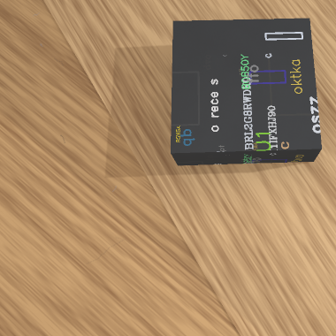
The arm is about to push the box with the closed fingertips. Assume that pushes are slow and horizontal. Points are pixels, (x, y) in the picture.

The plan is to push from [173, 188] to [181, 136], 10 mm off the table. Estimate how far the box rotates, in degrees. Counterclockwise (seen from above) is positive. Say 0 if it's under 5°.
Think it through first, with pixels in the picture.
In the picture, it goes mostly up.
The center of mass is at [243, 91].
The push's line passes left of the center of mass.
Pushing up, left of the center of mass, turns it clockwise.
Answer: -11
